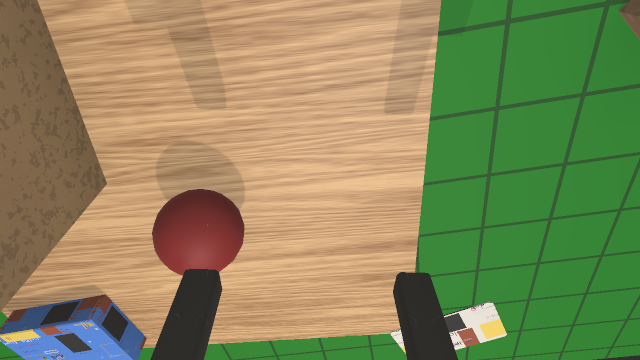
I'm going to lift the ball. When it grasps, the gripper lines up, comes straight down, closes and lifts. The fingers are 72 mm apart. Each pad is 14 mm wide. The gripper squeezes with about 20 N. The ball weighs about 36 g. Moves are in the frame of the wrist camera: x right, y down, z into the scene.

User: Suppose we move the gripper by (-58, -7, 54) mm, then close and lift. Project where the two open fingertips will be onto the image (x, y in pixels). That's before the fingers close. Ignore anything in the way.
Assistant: (146, 240) and (273, 242)

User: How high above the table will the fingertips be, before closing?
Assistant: 24 mm

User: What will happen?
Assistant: It's held firmly, and lifts cleanly.

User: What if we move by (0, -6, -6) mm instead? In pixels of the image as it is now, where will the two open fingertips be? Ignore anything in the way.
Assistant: (217, 267) and (396, 270)

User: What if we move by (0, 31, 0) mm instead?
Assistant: (221, 353) and (393, 355)
